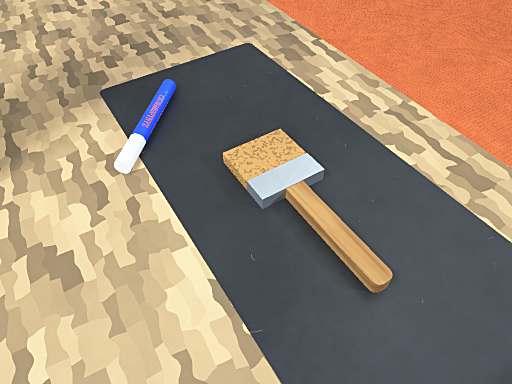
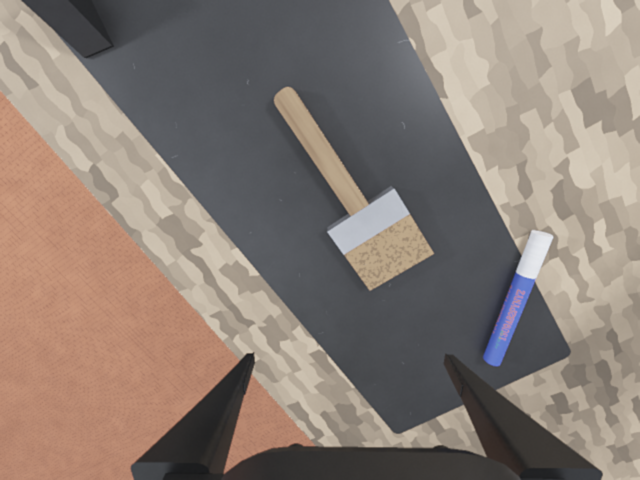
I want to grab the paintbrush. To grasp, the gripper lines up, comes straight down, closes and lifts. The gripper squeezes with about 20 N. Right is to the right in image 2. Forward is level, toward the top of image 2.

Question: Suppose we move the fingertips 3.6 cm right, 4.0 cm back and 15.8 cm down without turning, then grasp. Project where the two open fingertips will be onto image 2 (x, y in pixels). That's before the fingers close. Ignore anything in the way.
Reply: (330, 275) and (416, 276)

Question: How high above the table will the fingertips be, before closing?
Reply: 0.3 cm

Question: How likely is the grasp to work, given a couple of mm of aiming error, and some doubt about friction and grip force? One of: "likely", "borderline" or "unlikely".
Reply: unlikely
